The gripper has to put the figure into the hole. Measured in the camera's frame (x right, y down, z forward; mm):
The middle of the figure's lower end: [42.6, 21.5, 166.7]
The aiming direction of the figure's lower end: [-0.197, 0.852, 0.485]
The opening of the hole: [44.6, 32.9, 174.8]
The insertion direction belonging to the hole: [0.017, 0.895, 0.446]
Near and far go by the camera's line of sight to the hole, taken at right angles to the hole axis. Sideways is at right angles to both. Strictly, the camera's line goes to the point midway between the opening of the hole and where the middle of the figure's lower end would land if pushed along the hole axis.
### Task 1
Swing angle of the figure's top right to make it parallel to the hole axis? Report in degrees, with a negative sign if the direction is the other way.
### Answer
-12.7
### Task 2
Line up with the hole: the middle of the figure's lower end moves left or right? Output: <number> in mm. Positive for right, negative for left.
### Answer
1.1
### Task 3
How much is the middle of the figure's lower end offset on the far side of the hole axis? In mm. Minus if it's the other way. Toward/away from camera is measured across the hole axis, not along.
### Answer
-2.6
